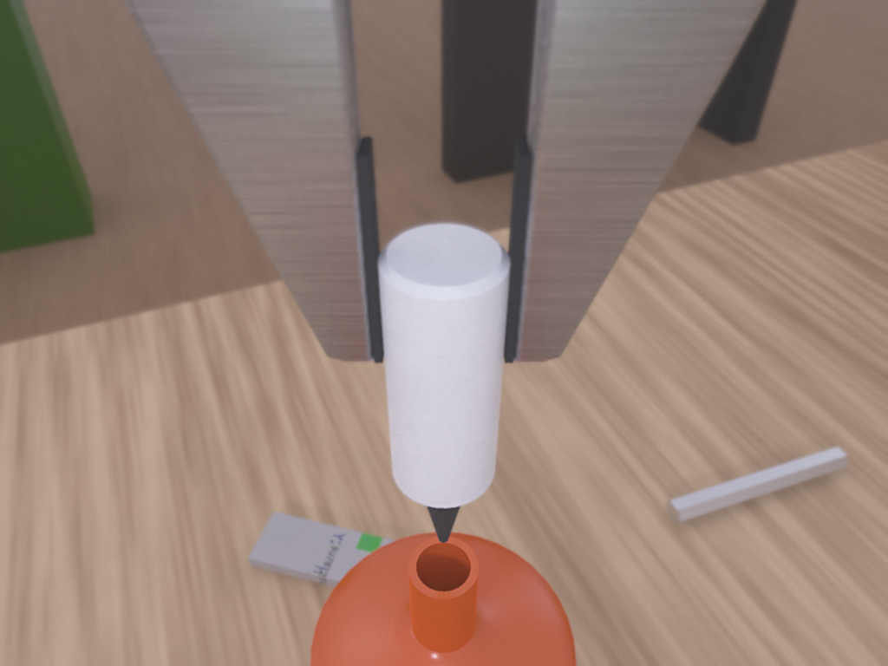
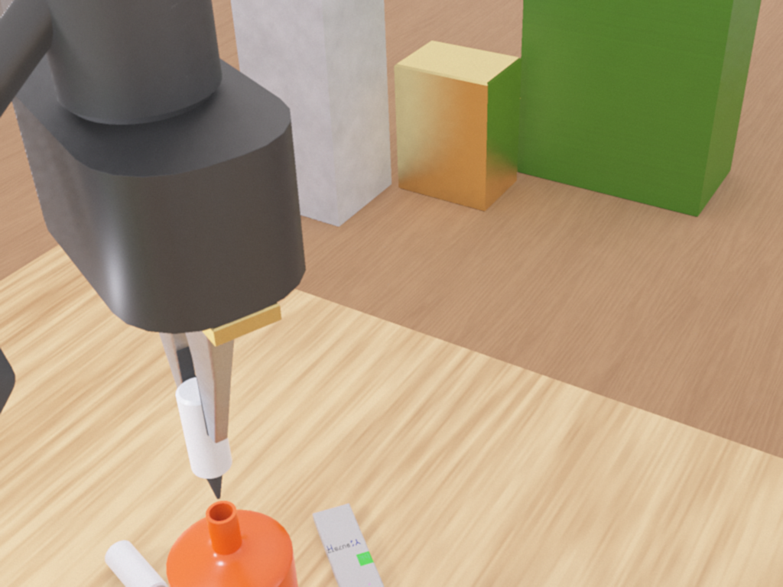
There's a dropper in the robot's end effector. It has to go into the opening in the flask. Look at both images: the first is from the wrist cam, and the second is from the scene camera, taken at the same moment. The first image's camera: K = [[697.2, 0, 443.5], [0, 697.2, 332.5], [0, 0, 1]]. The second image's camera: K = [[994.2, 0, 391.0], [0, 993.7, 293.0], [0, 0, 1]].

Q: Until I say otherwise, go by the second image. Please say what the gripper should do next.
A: It's lined up and straight, so push it straight in.
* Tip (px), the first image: (443, 538)
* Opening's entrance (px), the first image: (443, 566)
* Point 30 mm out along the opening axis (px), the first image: (443, 448)
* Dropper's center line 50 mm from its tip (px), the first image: (444, 288)
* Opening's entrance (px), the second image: (221, 512)
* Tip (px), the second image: (218, 497)
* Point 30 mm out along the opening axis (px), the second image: (210, 456)
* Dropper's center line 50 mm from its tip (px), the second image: (199, 399)
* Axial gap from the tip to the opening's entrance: 7.9 mm
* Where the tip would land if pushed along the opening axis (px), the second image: (221, 511)
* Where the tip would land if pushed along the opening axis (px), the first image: (443, 565)

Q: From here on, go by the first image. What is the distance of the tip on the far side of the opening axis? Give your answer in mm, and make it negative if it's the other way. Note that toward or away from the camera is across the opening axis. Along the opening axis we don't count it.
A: 0.1

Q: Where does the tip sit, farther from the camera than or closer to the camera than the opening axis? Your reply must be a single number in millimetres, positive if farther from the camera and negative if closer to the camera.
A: 0.1
